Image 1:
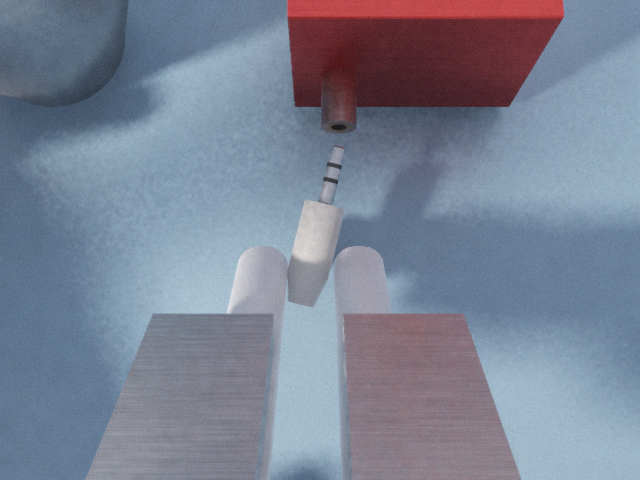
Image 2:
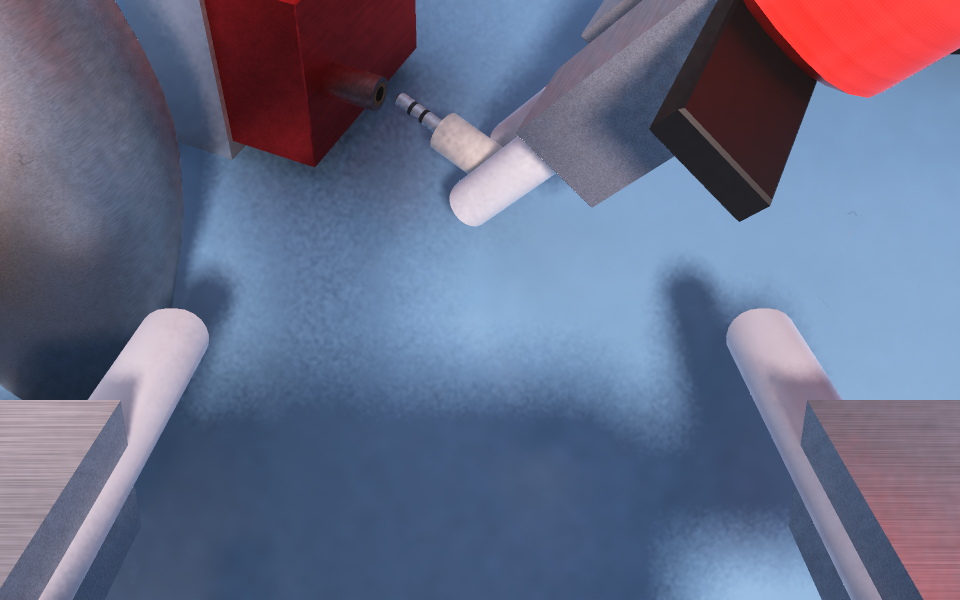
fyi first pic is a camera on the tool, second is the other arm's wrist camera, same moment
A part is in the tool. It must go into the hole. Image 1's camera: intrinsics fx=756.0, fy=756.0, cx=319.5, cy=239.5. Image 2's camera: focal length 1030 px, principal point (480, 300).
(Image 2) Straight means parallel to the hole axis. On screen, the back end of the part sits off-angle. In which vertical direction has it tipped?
Down
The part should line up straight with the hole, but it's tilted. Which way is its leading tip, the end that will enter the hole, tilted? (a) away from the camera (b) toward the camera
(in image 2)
a
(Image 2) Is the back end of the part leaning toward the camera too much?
Yes
